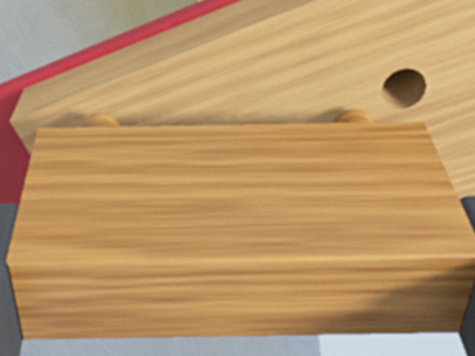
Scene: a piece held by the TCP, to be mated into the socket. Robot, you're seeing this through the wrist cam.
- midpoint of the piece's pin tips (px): [225, 127]
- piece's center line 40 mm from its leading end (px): [238, 259]
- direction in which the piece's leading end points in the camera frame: [0.00, -0.68, 0.73]
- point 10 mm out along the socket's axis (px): [283, 158]
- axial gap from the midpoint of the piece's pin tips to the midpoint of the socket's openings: 3.4 mm
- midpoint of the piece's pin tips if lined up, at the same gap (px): [282, 140]
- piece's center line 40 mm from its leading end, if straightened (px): [220, 256]
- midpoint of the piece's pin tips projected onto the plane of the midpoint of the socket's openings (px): [226, 118]
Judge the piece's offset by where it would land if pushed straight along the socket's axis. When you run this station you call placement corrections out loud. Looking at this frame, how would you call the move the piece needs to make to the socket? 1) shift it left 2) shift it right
2
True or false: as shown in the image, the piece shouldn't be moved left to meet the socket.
True
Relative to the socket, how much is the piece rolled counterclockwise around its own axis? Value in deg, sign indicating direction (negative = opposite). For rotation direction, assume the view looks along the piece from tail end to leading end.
-23
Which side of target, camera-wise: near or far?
Near.
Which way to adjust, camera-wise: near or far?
Far.
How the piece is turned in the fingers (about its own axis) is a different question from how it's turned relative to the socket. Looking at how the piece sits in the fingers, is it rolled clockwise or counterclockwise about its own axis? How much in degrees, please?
0°
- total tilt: 4°
